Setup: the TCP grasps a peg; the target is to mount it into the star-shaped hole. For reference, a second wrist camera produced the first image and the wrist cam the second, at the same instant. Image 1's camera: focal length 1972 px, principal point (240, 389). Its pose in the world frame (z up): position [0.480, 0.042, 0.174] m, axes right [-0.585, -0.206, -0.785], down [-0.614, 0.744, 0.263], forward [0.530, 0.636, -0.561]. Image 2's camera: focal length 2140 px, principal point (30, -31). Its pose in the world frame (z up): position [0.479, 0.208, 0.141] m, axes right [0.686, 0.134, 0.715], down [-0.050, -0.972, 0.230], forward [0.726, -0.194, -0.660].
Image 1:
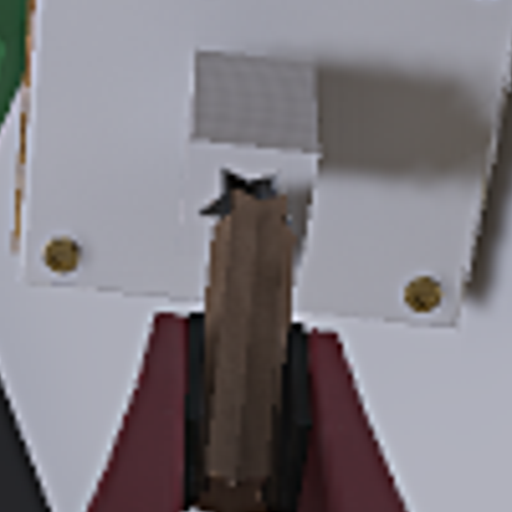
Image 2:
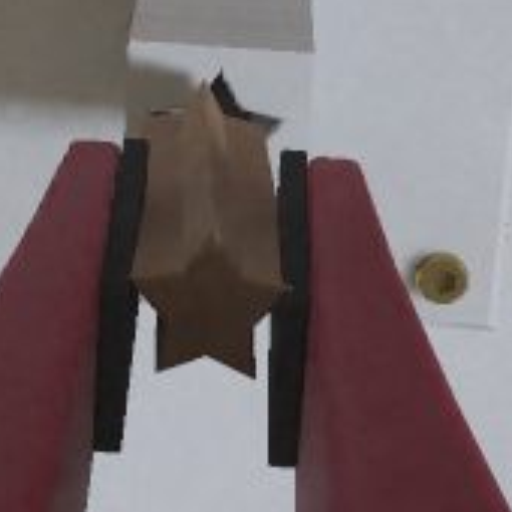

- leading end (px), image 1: (256, 218)
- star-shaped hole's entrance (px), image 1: (246, 206)
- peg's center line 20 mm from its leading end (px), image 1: (246, 337)
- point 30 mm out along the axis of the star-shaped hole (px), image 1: (245, 353)
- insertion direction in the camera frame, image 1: [0.01, -0.56, 0.83]
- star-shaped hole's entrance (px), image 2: (215, 136)
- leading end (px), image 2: (200, 140)
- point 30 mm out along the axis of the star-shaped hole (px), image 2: (204, 308)
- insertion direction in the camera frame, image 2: [0.11, -0.29, 0.95]
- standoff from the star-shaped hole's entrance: 1.9 mm
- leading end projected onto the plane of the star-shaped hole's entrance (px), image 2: (201, 131)
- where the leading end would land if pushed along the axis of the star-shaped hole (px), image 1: (256, 210)
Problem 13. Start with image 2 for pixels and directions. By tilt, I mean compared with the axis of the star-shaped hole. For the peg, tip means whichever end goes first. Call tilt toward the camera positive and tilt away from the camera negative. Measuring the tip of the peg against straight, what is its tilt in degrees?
-8.9°
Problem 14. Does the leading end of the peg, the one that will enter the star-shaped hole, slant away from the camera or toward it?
away
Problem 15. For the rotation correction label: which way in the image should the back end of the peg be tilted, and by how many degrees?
Left, 1.8°
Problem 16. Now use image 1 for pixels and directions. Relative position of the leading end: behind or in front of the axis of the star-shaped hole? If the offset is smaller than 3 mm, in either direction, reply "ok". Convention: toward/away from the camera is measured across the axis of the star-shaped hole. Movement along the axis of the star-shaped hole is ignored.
ok
